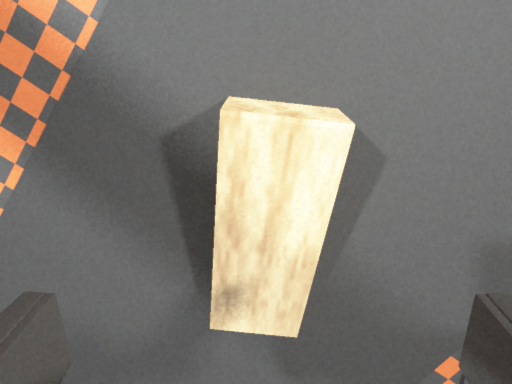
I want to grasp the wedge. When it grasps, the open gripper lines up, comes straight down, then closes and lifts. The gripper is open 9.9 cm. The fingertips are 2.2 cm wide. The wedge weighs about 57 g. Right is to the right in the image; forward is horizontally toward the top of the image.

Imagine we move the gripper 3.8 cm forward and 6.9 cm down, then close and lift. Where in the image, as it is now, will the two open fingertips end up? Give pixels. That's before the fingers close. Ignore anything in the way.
(135, 125) and (396, 123)

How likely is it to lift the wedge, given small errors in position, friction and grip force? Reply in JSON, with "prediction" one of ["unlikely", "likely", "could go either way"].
{"prediction": "likely"}

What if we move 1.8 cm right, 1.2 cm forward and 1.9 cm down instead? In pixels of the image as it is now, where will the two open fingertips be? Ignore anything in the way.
(153, 247) and (504, 248)

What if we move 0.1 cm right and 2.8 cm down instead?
(110, 267) and (424, 268)
